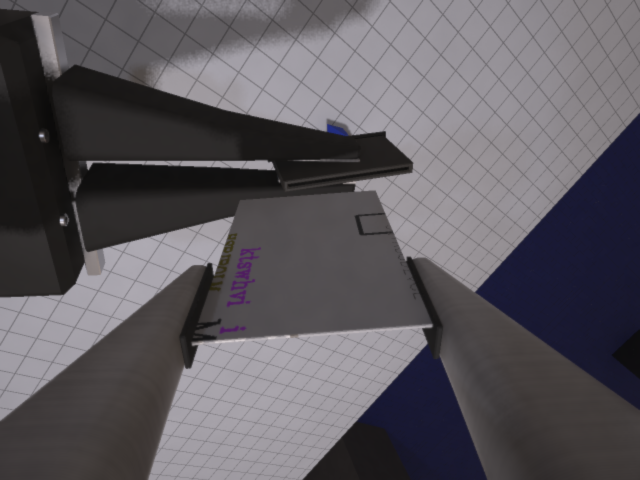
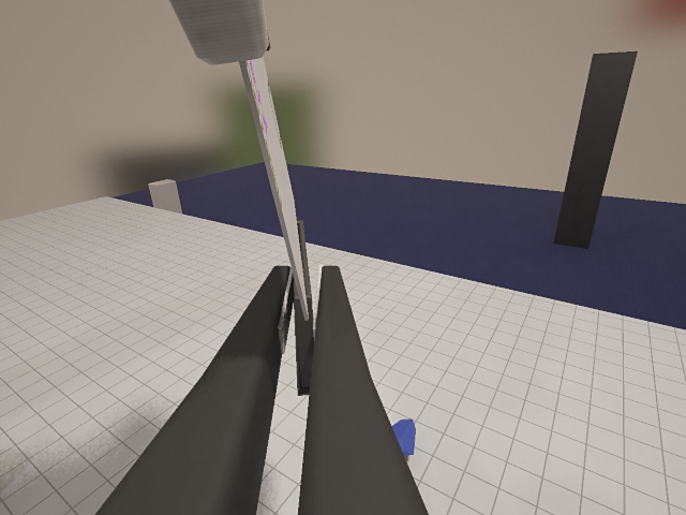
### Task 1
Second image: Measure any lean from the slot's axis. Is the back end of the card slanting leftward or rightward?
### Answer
It slants leftward.

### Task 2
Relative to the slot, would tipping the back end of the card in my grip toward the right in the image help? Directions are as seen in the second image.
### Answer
Yes

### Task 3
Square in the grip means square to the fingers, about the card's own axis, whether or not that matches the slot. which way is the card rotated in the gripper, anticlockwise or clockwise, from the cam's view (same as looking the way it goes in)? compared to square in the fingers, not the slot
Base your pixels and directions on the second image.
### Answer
anticlockwise

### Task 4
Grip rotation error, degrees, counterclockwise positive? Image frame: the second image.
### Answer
+3°

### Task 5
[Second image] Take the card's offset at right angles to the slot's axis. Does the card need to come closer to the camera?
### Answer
No.

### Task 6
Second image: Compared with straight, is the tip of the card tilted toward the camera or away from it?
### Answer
The tip is tilted 12° away from the camera.

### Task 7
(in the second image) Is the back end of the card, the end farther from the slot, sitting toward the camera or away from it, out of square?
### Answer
Toward the camera

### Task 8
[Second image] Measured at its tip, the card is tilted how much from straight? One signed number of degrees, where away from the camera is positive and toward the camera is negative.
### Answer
+12°
